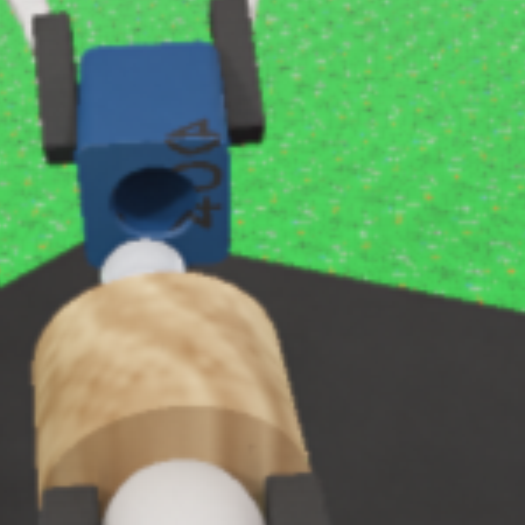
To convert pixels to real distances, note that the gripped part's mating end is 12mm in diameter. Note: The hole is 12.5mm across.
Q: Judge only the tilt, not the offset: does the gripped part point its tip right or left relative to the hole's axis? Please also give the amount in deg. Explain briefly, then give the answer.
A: Tip at [142, 270]
30 mm back along its center line: [164, 420]
If it were straight, that would be at [146, 421]
The difference has a component of 17.9 px right
At about 7.78 px/mm, that's 17.9 / 7.78 = 2.3 mm
Its tail end leans asin(2.3 / 30) = 4° that way, so its tip points left
=> 4° left
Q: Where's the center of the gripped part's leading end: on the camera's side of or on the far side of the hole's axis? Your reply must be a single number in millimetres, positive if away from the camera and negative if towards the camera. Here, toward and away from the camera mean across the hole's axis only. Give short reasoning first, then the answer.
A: Tip at [142, 270], hole at [154, 204]
Gap along the axis ≈ 10.3 mm
Pushed straight in, it lands at [141, 227]
Its miss has a component of 22.8 px away from the camera
Scale that way ≈ 5.25 px/mm
Offset = 22.8 / 5.25 = 4.3 mm
=> 4.3
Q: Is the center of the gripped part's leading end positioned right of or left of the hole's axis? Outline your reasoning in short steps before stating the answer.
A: Tip at [142, 270], hole at [154, 204]
Gap along the axis ≈ 10.3 mm
Pushed straight in, it lands at [141, 227]
Its miss has a component of 14.0 px left
Scale that way ≈ 6.63 px/mm
Offset = 14.0 / 6.63 = 2.1 mm
=> Left
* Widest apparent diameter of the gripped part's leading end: 78 px
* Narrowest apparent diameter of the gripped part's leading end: 59 px
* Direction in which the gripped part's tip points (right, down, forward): [-0.09, -0.66, 0.74]
